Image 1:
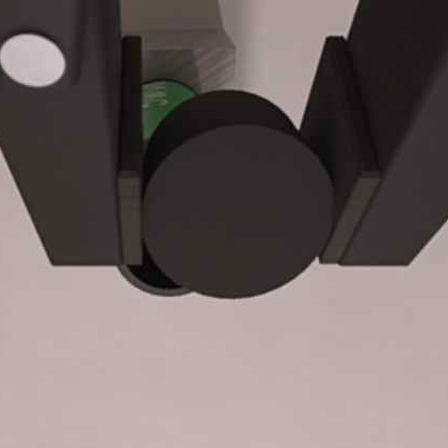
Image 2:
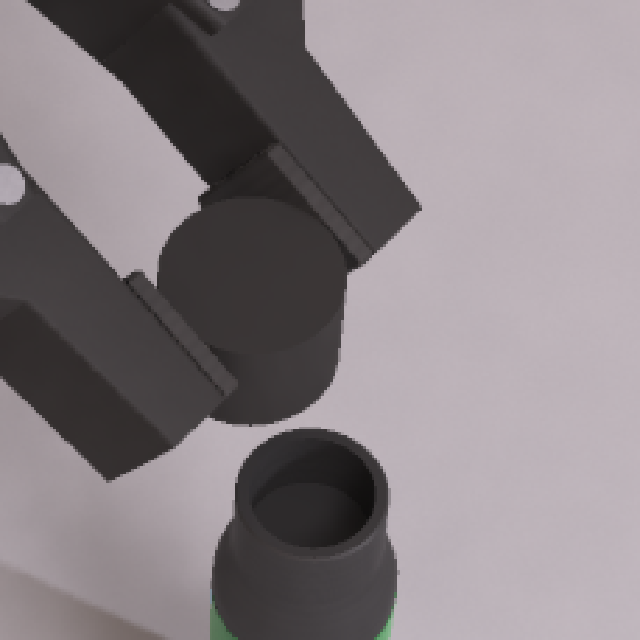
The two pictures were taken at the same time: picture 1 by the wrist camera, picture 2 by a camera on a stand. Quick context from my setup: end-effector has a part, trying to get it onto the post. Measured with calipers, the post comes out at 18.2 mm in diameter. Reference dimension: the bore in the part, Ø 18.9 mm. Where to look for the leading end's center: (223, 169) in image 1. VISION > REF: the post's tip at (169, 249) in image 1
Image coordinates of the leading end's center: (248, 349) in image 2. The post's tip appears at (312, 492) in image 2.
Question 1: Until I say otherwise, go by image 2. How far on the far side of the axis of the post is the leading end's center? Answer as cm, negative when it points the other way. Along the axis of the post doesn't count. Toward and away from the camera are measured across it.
1.49

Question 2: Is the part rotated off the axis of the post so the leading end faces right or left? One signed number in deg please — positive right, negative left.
0

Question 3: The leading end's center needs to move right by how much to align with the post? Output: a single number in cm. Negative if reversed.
0.87

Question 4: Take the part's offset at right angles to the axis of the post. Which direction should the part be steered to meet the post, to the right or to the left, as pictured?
It should be steered to the right.

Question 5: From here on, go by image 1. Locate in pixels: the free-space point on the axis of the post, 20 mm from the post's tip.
(174, 324)

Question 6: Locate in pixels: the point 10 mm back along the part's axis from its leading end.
(231, 199)

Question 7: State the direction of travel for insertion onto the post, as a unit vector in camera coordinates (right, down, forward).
[0.00, -0.49, 0.87]

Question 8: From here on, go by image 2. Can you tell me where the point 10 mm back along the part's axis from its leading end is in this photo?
(250, 301)

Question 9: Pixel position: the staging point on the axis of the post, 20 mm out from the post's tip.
(320, 400)

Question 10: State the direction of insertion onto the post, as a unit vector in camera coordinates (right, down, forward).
[-0.02, 0.52, 0.85]

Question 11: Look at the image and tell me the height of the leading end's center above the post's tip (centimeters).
0.66

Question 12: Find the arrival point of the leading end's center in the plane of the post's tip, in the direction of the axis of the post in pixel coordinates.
(246, 380)

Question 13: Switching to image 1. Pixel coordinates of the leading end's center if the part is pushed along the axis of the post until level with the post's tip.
(218, 152)
